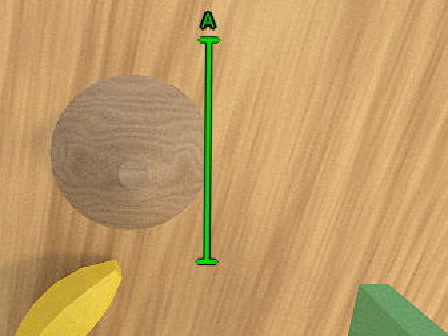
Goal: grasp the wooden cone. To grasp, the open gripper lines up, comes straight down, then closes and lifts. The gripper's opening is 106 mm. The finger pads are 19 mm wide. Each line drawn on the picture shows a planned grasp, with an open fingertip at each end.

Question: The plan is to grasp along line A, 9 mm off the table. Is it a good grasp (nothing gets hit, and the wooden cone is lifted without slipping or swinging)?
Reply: No.
